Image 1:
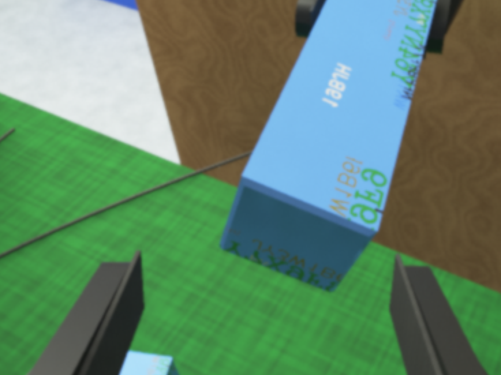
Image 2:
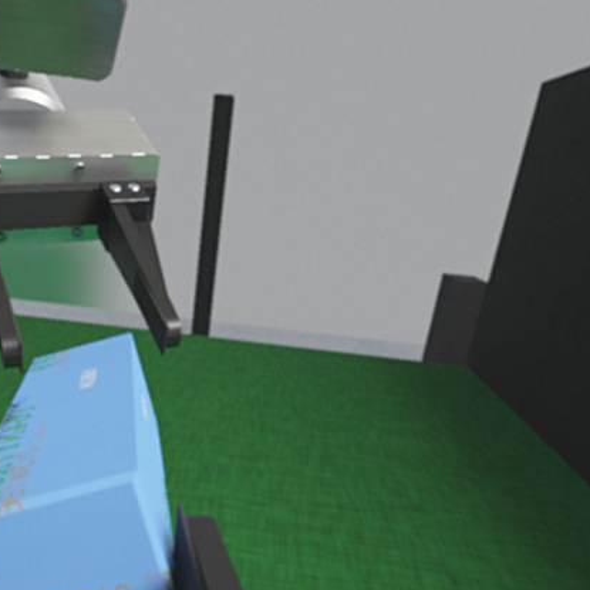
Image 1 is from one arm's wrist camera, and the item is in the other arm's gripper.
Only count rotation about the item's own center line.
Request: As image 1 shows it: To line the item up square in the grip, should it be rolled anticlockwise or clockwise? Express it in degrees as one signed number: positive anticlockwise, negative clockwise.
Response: 18.9
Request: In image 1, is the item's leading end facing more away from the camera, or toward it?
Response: toward
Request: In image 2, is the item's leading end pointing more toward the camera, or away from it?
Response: away
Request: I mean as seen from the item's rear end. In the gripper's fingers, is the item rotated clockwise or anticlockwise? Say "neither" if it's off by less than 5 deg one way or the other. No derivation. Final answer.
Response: anticlockwise
